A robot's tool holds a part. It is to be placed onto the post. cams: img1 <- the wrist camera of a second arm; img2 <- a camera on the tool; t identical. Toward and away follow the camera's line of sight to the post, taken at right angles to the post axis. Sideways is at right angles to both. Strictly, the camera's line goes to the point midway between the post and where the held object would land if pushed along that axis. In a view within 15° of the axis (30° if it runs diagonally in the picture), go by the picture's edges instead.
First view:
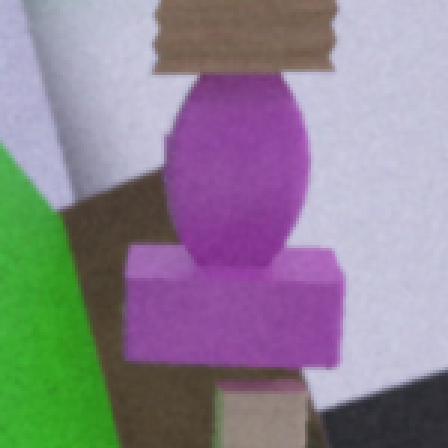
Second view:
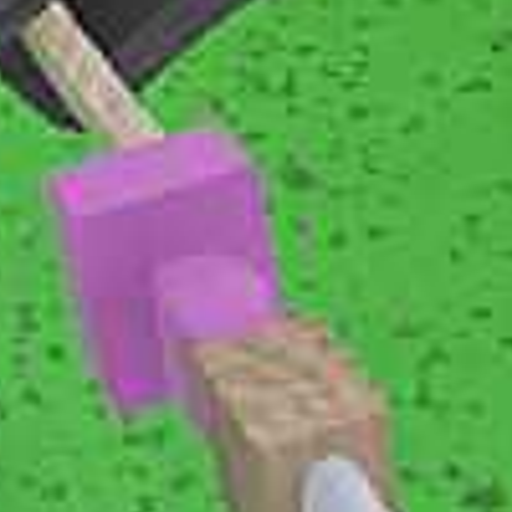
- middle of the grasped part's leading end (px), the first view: [228, 344]
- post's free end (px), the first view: [261, 386]
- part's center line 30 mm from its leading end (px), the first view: [241, 35]
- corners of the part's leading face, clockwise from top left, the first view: [129, 321], [326, 327], [342, 371], [122, 362]
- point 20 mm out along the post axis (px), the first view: [271, 181]
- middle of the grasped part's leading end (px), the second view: [150, 244]
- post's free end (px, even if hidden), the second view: [162, 185]
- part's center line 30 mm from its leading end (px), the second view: [287, 441]
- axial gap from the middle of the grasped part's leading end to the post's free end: 3.3 mm
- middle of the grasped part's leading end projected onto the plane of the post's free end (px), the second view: [137, 226]
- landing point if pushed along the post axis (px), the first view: [226, 376]

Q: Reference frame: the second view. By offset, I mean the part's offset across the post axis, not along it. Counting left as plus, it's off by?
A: 3.7 mm

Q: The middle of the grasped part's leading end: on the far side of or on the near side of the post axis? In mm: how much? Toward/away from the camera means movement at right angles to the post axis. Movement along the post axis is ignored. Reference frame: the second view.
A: far side, 2.0 mm

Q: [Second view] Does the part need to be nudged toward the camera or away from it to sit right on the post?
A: Toward it

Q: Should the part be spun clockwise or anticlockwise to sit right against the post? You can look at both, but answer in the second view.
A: anticlockwise

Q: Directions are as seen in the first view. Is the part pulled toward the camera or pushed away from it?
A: pushed

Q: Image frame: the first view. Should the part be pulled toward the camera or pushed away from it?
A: pulled
